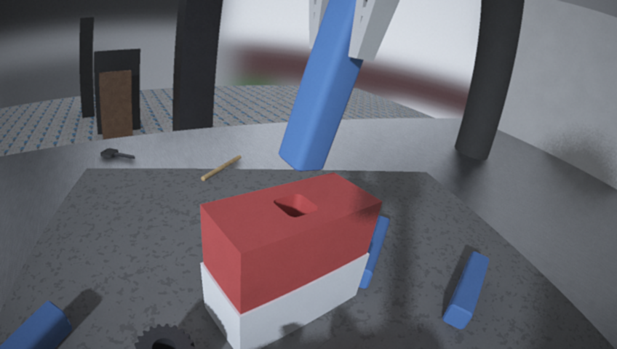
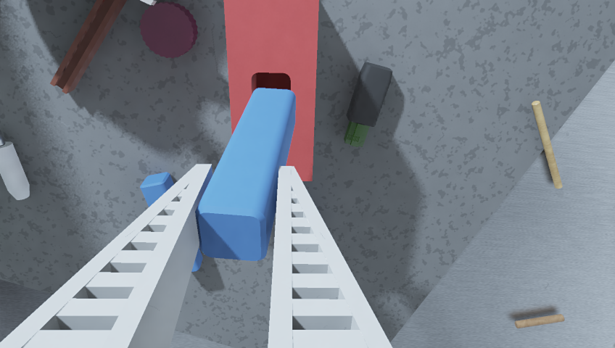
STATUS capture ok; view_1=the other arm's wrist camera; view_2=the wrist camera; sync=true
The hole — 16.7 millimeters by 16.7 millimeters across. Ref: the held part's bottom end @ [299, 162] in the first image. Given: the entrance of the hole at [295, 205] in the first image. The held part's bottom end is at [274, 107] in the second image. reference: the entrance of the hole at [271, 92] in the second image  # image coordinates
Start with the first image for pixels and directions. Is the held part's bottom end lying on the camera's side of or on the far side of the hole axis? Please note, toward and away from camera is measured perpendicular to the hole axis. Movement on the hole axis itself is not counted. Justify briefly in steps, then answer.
The first image: tip at [299, 162], hole at [295, 205]
The second image: tip at [274, 107], hole at [271, 92]
Let g be the gap along the axis, d the offset away from the first image's camera, and s the offset to the right in the first image
s ≈ -0.9 mm
In the first image it looks 18.3 mm out along the axis: 0.86 g + 0.51 d = 18.3
In the second image it looks 2.3 mm across the axis (right is positive): 0.85 d - 0.53 s = 2.3
Solving: g = 20.0 mm, d = 2.1 mm
Answer: far side
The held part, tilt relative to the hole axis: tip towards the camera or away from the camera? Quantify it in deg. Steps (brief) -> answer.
If it were straight, the held part would be seen about 67° from end-on
It's seen about 68° from end-on
Its tail end leans 68 - 67 = 1° away from the camera, so its tip points towards the camera
Answer: 1 degree towards
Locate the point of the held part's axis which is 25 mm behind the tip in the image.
[318, 109]
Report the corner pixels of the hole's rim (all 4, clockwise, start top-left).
[270, 200], [298, 193], [321, 209], [292, 218]
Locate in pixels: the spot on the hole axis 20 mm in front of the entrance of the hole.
[301, 165]
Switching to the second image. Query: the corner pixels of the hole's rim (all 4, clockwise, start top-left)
[250, 72], [290, 73], [290, 111], [252, 110]
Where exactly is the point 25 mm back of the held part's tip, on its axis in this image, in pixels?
[264, 139]
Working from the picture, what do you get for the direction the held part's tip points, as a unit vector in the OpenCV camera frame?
[0.07, -0.55, 0.83]
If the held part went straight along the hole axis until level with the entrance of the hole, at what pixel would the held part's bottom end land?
[276, 94]
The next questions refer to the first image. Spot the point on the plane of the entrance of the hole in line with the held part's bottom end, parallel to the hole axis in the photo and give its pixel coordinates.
[294, 202]
